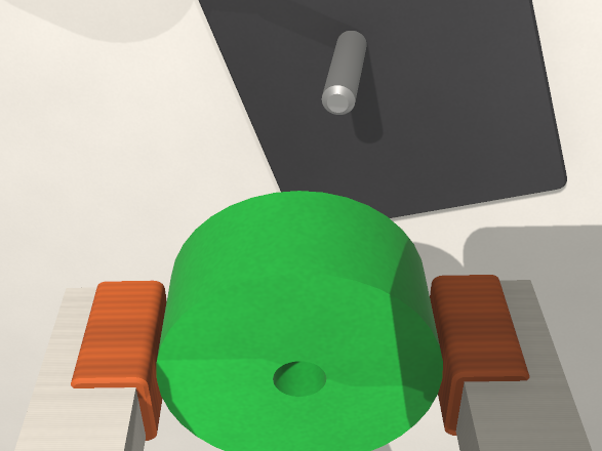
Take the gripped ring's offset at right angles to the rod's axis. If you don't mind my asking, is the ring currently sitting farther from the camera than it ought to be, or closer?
farther
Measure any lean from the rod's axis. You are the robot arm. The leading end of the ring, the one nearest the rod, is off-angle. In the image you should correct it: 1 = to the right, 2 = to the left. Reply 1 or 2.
1
